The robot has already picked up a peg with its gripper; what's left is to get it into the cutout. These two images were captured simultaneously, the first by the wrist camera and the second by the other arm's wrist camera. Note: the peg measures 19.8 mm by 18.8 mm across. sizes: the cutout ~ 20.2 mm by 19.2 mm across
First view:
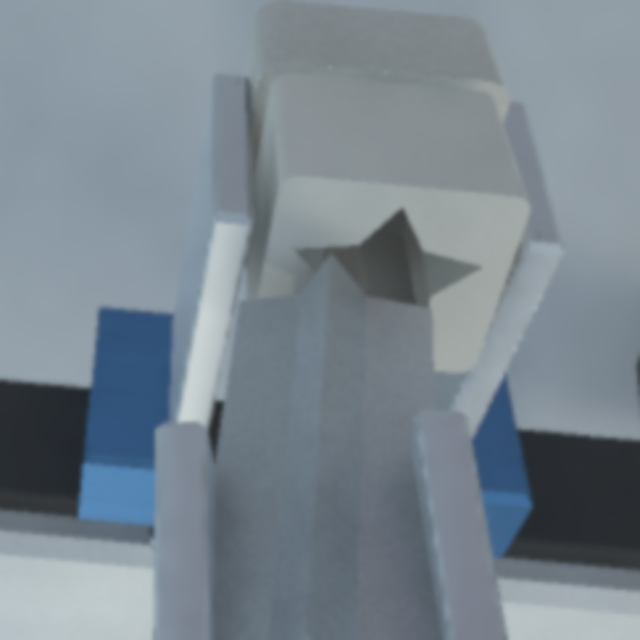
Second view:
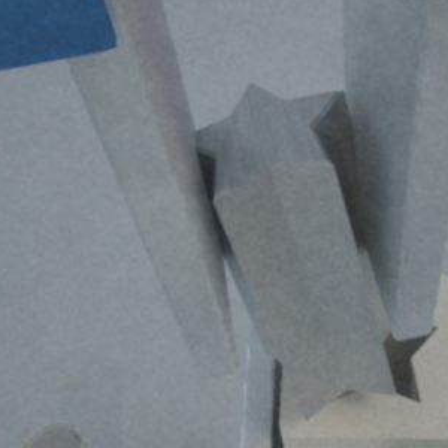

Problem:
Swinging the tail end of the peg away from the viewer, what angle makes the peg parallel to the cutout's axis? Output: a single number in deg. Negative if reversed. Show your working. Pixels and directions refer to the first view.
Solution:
If it were straight, the peg would be seen about 48° from end-on
It's seen about 46° from end-on
Its tail end leans 48 - 46 = 2° toward the viewer, so its leading end points away from the viewer
Final answer: 2

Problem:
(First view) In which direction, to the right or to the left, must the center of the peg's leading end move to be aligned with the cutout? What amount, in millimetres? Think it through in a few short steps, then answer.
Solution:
Leading end at (335, 324), cutout at (382, 280)
Gap along the axis ≈ 3.5 mm
Pushed straight in, it lands at (332, 299)
Its miss has a component of 51.8 px to the left
Scale that way ≈ 9.45 px/mm
Offset = 51.8 / 9.45 = 5.5 mm
Final answer: Right, 5.5 mm

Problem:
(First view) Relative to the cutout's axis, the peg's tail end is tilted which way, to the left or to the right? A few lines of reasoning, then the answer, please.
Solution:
Leading end at (335, 324)
30 mm back along its center line: (320, 586)
If it were straight, that would be at (368, 594)
The difference has a component of 46.1 px to the left
At about 11.87 px/mm, that's 46.1 / 11.87 = 3.9 mm
Its tail end leans asin(3.9 / 30) = 7° that way, so its leading end points to the right
Final answer: Left

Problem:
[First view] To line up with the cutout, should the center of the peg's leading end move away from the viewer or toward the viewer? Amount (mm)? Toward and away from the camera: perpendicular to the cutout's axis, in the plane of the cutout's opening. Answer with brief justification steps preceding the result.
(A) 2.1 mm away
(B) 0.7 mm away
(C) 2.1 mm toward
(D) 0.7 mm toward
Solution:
The first view: leading end at (335, 324), cutout at (382, 280)
The second view: leading end at (337, 354), cutout at (371, 347)
Let g be the gap along the axis, d the offset away from the first view's camera, and s the offset to the right in the first view
s ≈ -5.5 mm
In the first view it looks 3.9 mm out along the axis: 0.72 g + 0.69 d + 0.02 s = 3.9
In the second view it looks -1.0 mm out along the axis: 0.55 g - 0.8 d + 0.23 s = -1.0
Solving: g = 3.5 mm, d = 2.1 mm
Final answer: C

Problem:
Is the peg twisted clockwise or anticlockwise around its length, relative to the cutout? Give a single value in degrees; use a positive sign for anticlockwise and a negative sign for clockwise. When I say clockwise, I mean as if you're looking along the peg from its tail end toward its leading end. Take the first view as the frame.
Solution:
12

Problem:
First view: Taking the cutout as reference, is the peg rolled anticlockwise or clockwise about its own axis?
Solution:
Anticlockwise
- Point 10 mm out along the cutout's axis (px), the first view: (394, 354)
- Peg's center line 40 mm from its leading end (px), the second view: (263, 136)
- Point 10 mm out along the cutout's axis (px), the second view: (368, 303)
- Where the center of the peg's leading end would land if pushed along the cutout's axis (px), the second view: (339, 369)

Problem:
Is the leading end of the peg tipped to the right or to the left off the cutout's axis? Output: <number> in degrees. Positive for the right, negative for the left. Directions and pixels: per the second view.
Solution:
8

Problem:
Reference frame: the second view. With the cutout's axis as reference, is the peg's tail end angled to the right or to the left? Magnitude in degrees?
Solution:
Left, 8 degrees

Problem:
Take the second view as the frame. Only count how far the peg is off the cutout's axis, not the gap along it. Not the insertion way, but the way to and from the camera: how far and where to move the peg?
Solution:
3.3 mm farther from the camera

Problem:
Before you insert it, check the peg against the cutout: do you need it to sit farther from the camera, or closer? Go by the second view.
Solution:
Farther
